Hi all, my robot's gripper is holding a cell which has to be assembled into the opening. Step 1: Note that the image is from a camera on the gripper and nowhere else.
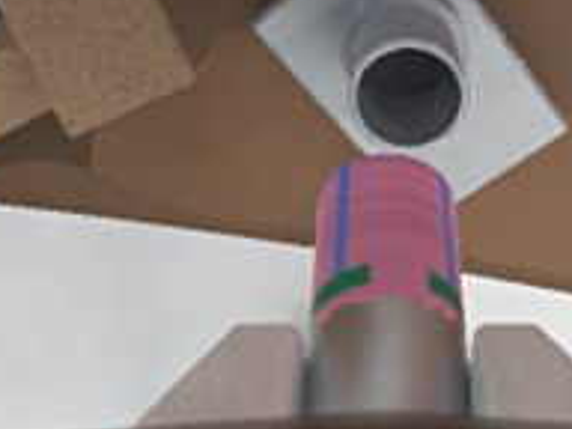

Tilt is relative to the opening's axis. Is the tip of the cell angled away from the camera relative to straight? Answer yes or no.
no
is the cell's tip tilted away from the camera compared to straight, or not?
no
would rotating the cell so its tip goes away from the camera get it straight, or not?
yes
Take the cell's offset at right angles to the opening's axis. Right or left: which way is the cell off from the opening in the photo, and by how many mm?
Left, 3.1 mm
